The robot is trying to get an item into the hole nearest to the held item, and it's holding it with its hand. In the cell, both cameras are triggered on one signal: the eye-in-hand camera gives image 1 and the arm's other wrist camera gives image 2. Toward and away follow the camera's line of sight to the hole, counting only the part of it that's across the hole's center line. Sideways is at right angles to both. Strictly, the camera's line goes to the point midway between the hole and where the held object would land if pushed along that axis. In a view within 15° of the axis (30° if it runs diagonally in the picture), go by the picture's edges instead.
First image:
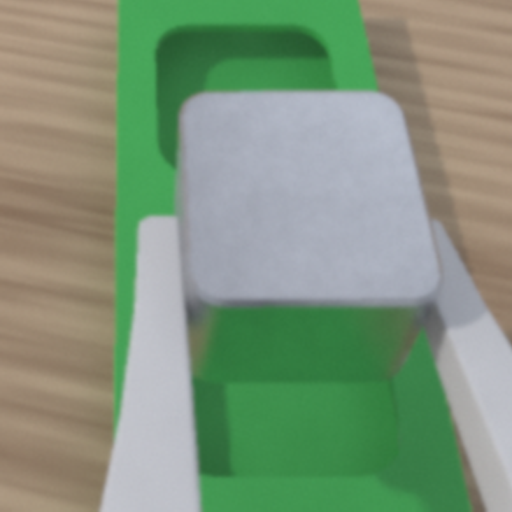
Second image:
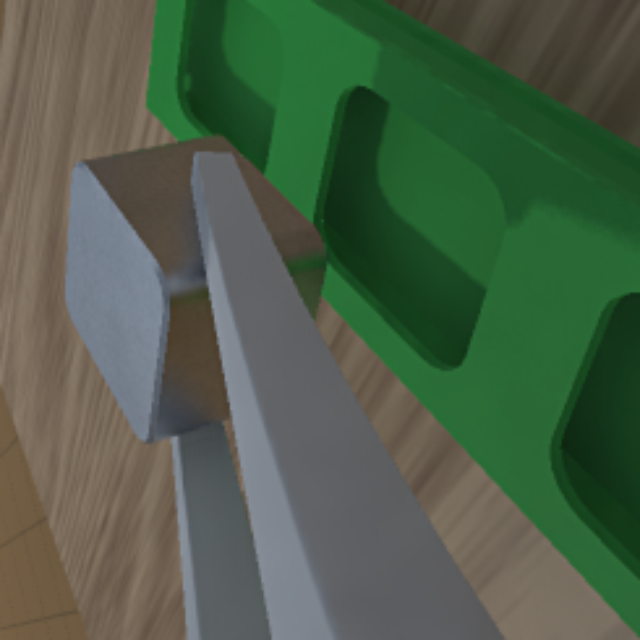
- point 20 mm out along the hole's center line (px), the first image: (289, 302)
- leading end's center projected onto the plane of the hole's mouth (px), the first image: (264, 347)
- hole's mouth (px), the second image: (396, 222)
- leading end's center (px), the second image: (254, 259)
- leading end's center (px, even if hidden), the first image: (282, 276)
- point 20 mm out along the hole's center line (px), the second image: (295, 247)
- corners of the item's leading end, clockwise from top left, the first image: (177, 187), (366, 186), (403, 379), (185, 379)
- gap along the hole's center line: 26.6 mm
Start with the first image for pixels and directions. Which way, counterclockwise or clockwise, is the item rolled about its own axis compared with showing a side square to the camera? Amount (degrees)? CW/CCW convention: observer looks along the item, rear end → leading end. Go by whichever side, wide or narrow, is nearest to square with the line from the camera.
counterclockwise, 19°
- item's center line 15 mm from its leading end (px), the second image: (171, 281)
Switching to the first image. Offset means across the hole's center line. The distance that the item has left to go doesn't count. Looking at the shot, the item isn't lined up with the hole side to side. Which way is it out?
Left
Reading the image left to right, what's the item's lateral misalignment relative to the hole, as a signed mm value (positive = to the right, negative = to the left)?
-2.0 mm
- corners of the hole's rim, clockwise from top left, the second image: (343, 69), (518, 194), (454, 391), (307, 242)
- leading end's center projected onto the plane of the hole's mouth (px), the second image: (389, 225)
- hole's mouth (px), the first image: (274, 354)
